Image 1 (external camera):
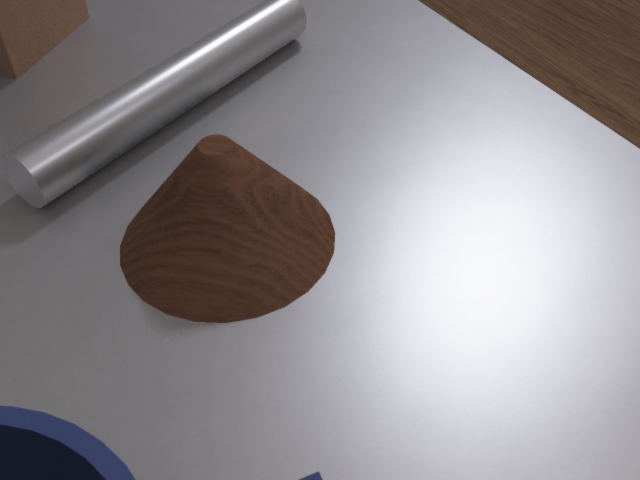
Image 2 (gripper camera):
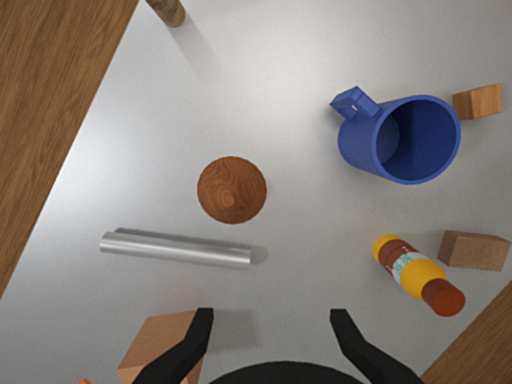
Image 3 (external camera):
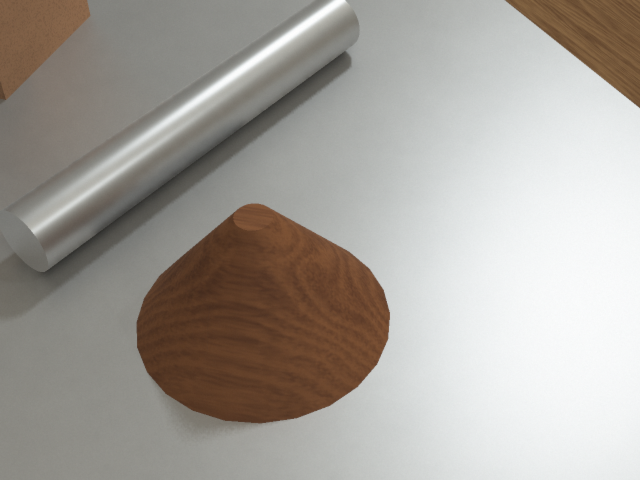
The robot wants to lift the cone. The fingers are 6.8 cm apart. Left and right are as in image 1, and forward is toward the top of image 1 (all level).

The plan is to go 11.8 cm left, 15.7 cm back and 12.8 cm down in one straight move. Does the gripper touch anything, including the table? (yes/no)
yes
